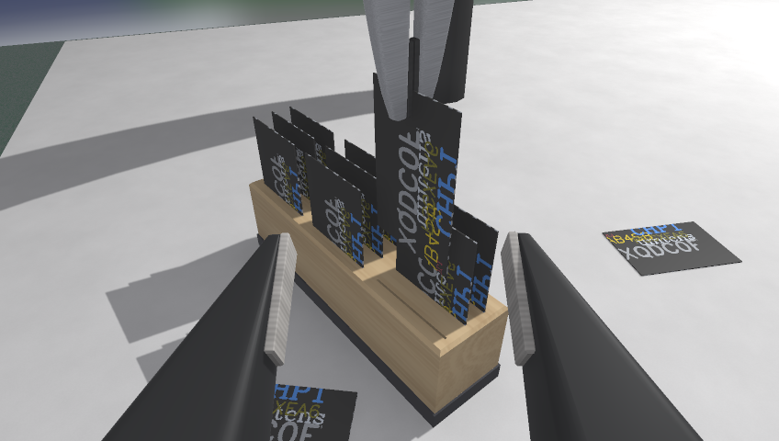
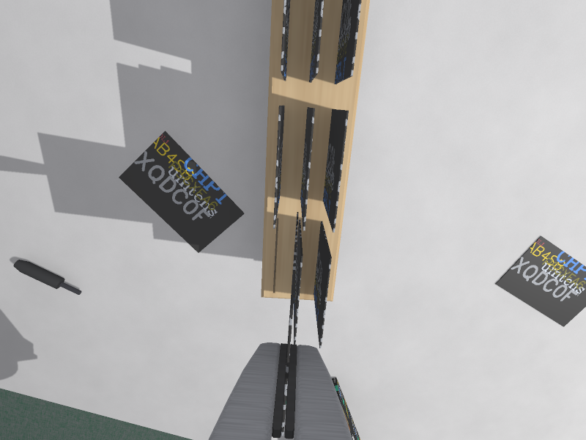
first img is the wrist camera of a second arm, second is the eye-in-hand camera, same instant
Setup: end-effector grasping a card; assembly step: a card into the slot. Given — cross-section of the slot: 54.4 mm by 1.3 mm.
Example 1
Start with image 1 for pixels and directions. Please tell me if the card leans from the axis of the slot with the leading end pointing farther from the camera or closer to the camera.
Farther
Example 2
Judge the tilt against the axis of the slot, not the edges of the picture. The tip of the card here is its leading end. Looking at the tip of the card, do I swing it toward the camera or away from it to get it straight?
Toward
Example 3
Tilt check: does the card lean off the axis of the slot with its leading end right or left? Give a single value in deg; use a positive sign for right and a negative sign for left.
0
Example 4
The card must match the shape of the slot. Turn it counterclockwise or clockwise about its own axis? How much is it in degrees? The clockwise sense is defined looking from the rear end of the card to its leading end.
0°
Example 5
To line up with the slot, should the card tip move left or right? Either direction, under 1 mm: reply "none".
none
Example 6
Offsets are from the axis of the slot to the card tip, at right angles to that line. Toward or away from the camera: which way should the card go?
Toward the camera
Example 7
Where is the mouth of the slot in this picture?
[409, 307]
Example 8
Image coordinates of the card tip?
[410, 249]
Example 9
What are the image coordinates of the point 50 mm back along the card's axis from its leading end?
[412, 166]
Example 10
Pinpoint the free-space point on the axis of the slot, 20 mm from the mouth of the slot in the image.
[410, 278]
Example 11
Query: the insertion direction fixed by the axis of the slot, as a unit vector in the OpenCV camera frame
[0.00, 0.81, 0.58]
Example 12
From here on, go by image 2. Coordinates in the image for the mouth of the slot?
[275, 257]
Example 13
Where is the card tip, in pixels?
[294, 256]
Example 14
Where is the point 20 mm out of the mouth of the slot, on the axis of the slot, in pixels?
[274, 272]
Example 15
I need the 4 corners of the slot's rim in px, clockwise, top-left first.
[276, 219], [278, 219], [274, 291], [273, 291]
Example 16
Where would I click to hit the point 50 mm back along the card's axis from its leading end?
[291, 309]
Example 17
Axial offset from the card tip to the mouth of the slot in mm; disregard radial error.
24 mm
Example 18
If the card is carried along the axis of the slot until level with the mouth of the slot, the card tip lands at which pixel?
[294, 239]
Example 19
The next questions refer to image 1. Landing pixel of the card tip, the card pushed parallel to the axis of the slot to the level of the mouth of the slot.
[409, 283]
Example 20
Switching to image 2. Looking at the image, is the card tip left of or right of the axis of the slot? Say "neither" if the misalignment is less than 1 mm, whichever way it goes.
Right
